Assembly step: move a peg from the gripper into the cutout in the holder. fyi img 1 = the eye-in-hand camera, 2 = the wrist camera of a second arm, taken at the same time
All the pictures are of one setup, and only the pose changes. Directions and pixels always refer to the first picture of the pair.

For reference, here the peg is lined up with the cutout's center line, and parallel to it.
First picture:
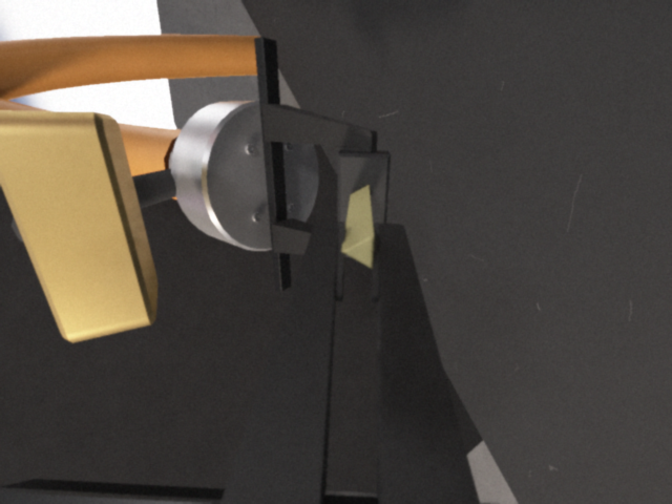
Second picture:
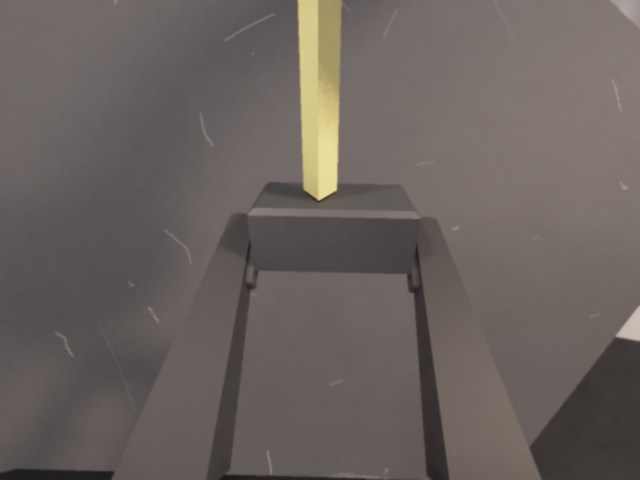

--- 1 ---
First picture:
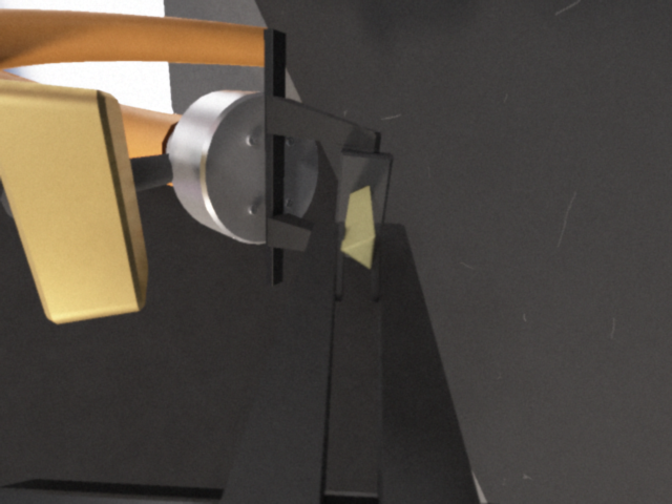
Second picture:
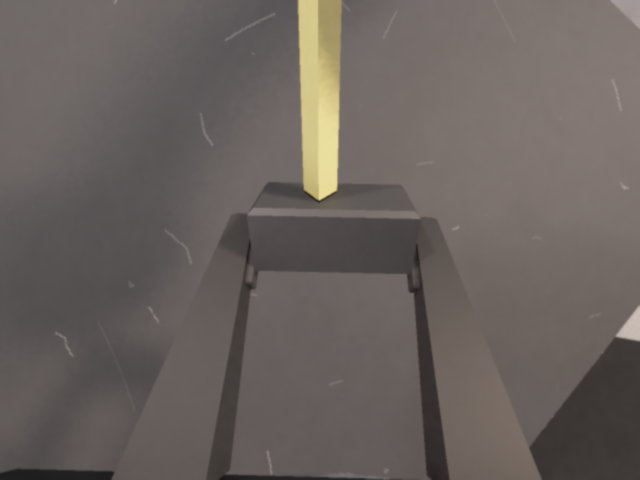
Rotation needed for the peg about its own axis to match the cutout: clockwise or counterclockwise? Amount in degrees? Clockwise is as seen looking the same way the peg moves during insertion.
0°
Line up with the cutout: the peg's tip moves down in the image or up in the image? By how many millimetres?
0 mm
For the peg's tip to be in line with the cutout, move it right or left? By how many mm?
0 mm
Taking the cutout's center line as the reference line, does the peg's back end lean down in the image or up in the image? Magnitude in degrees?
0°
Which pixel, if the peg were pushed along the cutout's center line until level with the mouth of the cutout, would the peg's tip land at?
(362, 194)

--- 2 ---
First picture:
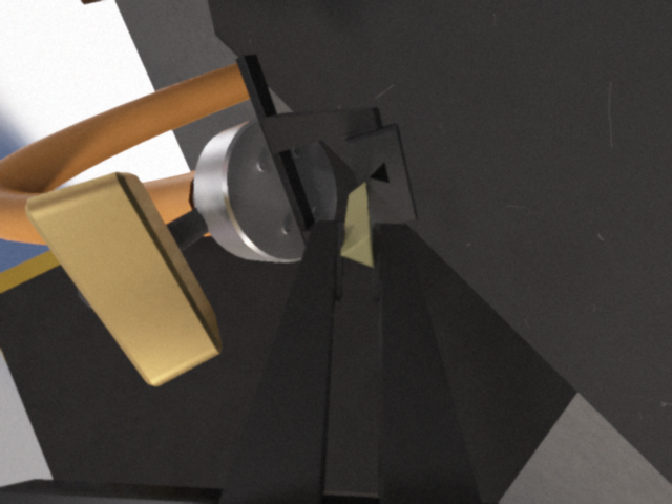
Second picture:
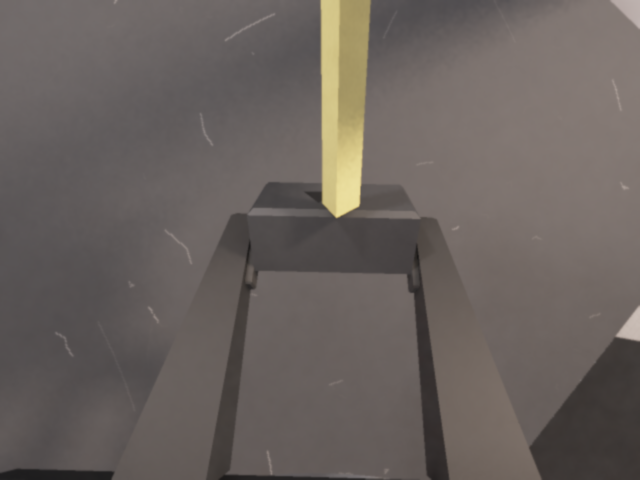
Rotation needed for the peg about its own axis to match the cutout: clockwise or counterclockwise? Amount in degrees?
8° counterclockwise
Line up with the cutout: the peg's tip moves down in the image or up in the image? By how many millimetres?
7 mm up
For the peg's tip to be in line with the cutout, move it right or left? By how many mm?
8 mm right
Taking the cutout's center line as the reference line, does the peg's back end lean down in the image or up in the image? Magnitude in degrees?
1° up
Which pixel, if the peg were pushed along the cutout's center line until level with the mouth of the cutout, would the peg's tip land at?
(360, 192)
